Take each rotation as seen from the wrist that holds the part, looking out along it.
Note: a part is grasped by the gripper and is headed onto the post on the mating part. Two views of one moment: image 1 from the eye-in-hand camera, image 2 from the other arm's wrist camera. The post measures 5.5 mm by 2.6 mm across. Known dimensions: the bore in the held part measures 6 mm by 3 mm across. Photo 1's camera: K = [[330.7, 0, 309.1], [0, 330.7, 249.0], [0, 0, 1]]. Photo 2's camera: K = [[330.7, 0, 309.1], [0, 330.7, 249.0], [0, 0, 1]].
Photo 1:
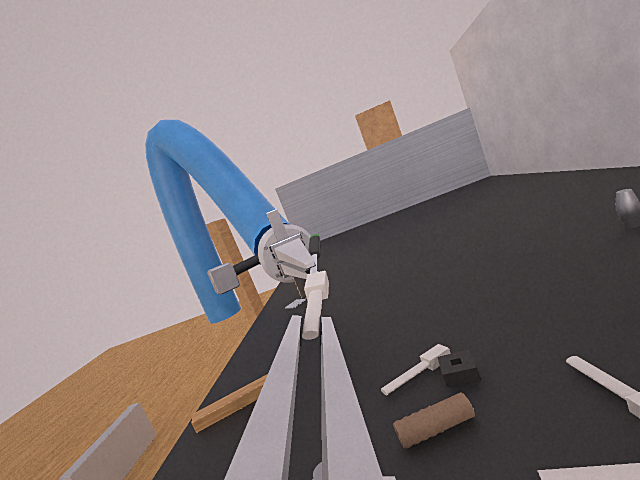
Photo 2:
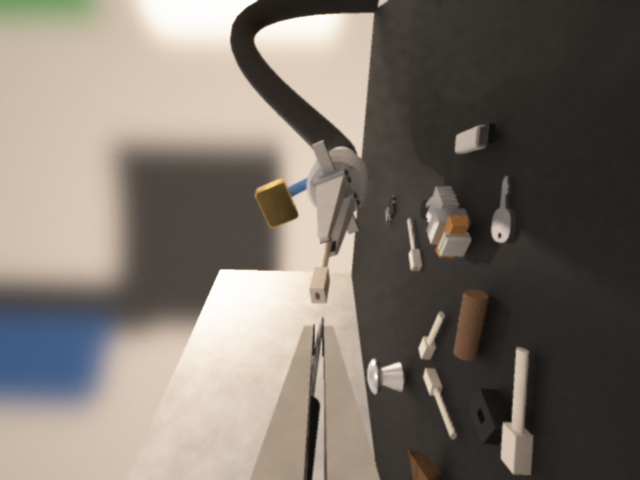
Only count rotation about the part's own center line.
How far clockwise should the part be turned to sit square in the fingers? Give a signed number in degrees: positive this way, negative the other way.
16.6

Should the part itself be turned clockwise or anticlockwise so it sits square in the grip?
Clockwise

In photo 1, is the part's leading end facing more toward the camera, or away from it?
Away
